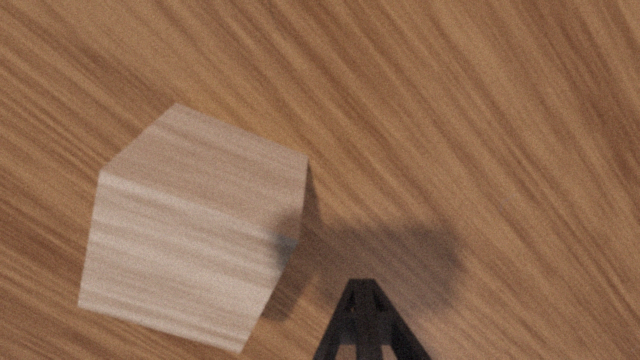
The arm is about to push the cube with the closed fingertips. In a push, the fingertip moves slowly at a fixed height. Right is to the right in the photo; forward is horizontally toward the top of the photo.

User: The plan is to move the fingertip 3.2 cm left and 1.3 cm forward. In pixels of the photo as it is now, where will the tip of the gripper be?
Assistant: (256, 254)

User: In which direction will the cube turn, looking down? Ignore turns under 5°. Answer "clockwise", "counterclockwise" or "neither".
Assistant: neither
